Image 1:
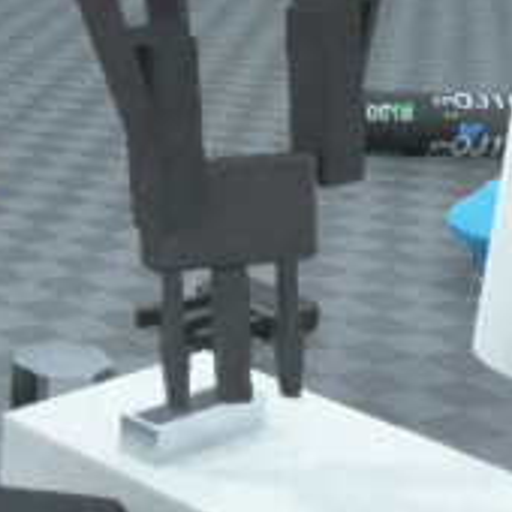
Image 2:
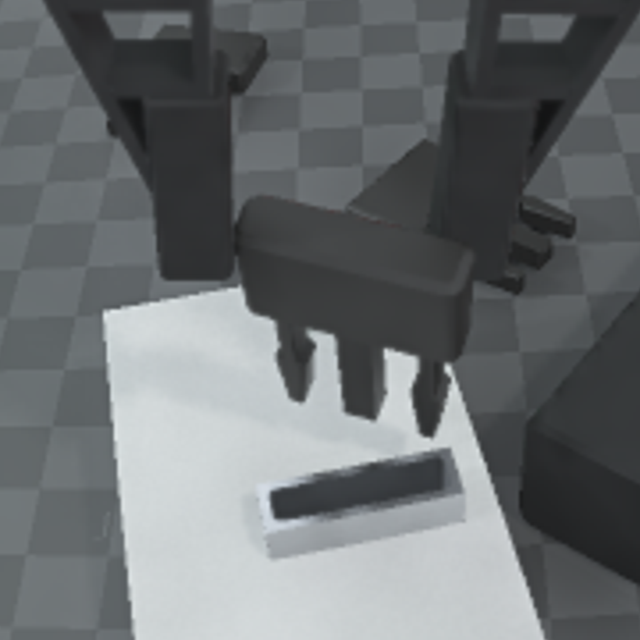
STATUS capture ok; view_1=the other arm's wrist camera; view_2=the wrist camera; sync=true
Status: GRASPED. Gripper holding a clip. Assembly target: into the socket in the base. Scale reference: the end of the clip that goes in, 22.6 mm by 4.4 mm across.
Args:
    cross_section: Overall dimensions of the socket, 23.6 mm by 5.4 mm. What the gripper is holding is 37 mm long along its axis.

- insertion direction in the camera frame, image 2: [0.10, 0.75, 0.65]
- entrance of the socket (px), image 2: [359, 489]
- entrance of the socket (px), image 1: [195, 403]
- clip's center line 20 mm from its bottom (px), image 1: [229, 273]
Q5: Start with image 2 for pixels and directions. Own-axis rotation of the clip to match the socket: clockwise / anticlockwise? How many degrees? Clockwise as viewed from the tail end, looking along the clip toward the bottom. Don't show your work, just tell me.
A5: anticlockwise, 31°
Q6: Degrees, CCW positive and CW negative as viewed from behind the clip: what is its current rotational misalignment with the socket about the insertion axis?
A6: -31°
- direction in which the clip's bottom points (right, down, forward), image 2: [0.10, 0.60, 0.79]
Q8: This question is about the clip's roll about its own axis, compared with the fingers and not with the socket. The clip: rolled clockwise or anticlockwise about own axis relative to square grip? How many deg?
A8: clockwise, 21°
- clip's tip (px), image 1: [234, 401]
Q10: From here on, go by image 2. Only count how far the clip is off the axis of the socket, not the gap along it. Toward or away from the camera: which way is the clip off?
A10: Away from the camera
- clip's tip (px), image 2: [365, 405]
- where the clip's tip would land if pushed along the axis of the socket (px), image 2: [367, 426]
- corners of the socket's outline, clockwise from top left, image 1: [132, 414], [231, 381], [256, 391], [157, 426]
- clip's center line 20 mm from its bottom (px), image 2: [358, 324]
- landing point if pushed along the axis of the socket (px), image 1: [231, 428]
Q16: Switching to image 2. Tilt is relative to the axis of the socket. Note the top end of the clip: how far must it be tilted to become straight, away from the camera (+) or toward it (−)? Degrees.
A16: 12°
